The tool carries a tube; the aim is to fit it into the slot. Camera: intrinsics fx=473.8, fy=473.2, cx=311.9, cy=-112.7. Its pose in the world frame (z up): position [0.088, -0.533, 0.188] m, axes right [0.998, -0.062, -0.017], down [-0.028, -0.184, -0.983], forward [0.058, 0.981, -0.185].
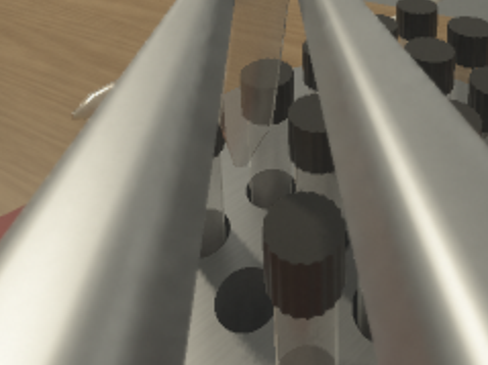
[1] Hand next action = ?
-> Swing the tube's top 9° to the left, pivoting on its leading end. Move the tube 6.4 mm nearer to the camera. Then slide it straight in.

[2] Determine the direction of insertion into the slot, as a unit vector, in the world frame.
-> [0.00, 0.00, -1.00]

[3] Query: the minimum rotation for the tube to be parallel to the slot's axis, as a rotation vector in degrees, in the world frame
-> [1, -9, 0]

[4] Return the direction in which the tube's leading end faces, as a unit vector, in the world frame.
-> [-0.16, -0.01, -0.99]

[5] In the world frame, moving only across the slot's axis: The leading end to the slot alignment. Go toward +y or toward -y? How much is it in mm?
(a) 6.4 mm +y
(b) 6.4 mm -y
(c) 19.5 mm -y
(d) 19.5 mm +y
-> b

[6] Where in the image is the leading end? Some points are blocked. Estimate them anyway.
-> (240,162)

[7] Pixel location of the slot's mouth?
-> (246,298)

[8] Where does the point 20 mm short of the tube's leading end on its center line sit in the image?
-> (248,97)

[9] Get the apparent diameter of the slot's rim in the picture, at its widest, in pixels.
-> 70 px

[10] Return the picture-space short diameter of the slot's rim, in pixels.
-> 60 px

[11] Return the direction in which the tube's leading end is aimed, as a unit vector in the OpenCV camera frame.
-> [-0.14, 0.98, 0.16]

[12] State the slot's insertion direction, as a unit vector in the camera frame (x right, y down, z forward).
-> [0.02, 0.98, 0.19]

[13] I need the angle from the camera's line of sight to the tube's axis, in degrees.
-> 50°

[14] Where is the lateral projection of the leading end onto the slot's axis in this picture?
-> (240,180)

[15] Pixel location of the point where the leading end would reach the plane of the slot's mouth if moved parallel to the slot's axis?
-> (246,275)

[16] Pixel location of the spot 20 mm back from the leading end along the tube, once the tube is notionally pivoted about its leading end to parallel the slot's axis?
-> (236,98)

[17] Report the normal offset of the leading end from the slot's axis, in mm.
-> 6.4 mm
